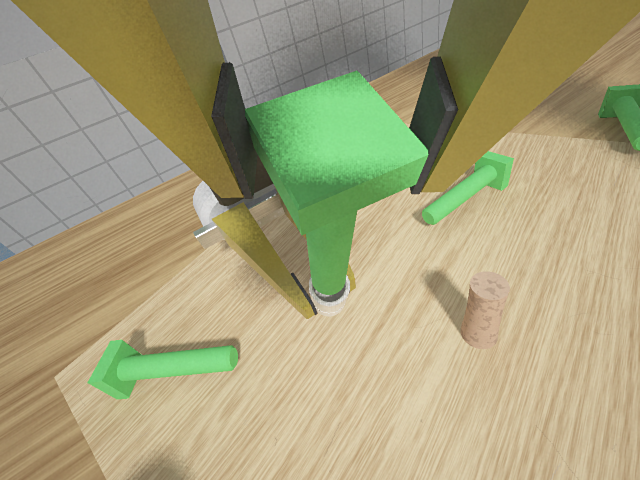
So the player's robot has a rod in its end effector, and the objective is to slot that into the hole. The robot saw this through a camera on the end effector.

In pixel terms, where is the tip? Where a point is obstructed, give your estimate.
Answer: [328, 279]
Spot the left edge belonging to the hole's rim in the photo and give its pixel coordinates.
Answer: [313, 285]
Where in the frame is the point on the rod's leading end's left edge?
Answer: [315, 279]
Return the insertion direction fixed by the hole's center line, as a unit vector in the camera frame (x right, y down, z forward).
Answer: [0.02, 0.37, 0.93]
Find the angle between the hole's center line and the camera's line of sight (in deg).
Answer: 13
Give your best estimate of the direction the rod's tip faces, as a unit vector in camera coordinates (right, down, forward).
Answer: [0.01, 0.46, 0.89]
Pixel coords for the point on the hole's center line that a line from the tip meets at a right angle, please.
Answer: [329, 280]
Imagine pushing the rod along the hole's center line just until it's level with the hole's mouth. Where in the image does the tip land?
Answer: [328, 284]
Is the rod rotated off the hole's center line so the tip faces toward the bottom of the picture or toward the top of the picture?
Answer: Down
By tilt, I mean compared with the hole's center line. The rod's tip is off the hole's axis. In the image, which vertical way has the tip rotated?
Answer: Down
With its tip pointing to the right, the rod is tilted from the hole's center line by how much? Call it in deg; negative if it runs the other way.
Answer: 0
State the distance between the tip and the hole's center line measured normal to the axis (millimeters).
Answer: 1
